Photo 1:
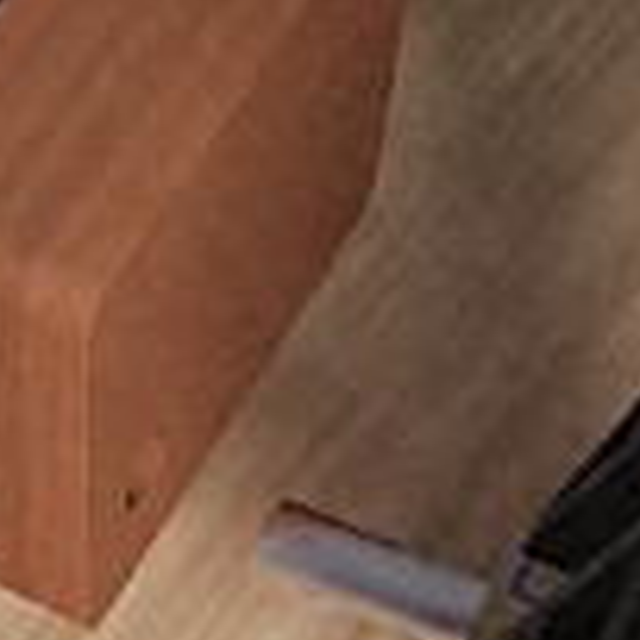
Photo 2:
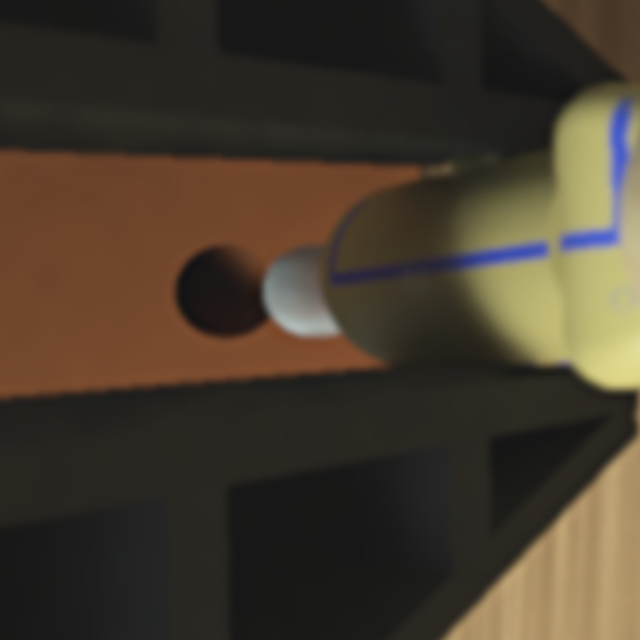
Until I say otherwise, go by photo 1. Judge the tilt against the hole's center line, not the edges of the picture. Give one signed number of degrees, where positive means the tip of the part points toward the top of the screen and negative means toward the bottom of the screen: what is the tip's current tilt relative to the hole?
-3
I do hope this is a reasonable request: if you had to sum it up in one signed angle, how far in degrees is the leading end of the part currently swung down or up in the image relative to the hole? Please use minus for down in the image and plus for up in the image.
-3°
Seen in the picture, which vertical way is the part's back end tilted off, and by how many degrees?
Up, 3°
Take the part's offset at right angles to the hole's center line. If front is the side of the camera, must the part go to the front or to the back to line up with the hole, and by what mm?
To the front, 1 mm.
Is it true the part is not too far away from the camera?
No
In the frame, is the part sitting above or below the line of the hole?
Below
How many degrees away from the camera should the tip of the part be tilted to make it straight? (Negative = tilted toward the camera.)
2°
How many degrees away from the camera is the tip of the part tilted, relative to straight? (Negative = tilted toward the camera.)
-2°
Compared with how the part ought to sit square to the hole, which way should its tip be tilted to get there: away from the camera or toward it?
Away from the camera
